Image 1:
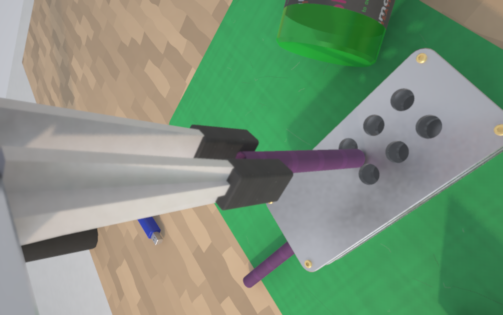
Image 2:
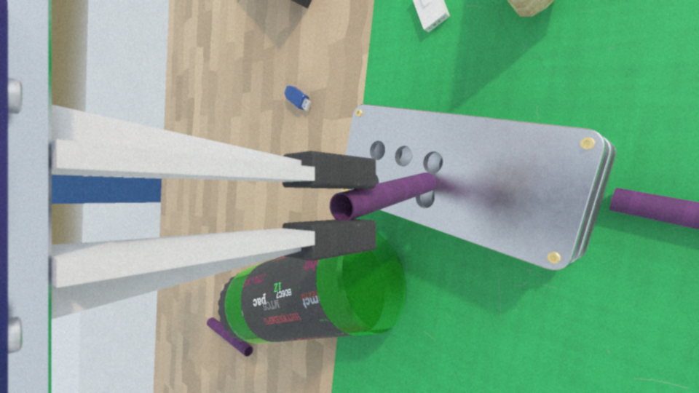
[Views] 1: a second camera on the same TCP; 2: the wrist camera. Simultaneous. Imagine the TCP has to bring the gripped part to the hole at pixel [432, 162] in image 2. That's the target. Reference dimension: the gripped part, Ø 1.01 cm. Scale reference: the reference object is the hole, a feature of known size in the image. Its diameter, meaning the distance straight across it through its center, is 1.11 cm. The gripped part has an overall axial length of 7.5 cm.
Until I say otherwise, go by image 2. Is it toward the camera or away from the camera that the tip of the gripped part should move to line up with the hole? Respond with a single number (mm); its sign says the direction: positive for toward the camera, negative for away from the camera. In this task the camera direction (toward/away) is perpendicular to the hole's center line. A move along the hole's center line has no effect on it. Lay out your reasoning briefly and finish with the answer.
Image 2: tip at (426, 182), hole at (432, 162)
Image 1: tip at (356, 158), hole at (368, 174)
Let g be the gap along the axis, d the offset away from image 2's camera, and s the offset downward in image 2
s ≈ 10.2 mm
In image 2 it looks 1.7 mm out along the axis: 0.5 g + 0.87 d - 0.05 s = 1.7
In image 1 it looks 5.1 mm out along the axis: 0.37 g - 0.72 d + 0.59 s = 5.1
Solving: g = 1.2 mm, d = 1.9 mm
Answer: +1.9
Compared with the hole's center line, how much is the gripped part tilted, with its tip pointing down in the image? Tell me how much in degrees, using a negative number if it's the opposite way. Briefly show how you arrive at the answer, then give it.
Tip at (426, 182)
50 mm back along its center line: (377, 196)
If it were straight, that would be at (361, 178)
The difference has a component of 15.7 px down in the image
At about 2.54 px/mm, that's 15.7 / 2.54 = 6.2 mm
Its tail end leans asin(6.2 / 50) = 7° that way, so its tip points up in the image
Answer: -7
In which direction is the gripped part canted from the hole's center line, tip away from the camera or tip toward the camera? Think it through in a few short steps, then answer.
Tip at (426, 182)
50 mm back along its center line: (377, 196)
If it were straight, that would be at (361, 178)
The difference has a component of 16.3 px toward the camera
At about 1.98 px/mm, that's 16.3 / 1.98 = 8.2 mm
Its tail end leans asin(8.2 / 50) = 9° that way, so its tip points away from the camera
Answer: away
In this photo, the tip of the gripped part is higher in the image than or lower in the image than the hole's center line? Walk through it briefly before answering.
Tip at (426, 182), hole at (432, 162)
Gap along the axis ≈ 1.2 mm
Pushed straight in, it lands at (427, 182)
Its miss has a component of 20.4 px down in the image
Scale that way ≈ 2.01 px/mm
Offset = 20.4 / 2.01 = 10.1 mm
Answer: lower
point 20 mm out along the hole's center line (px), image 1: (352, 175)
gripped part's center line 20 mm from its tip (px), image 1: (331, 159)
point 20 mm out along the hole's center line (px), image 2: (410, 159)
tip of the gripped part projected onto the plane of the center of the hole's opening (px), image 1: (357, 158)
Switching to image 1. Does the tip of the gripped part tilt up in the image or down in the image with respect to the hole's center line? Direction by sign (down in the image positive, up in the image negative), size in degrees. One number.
-1
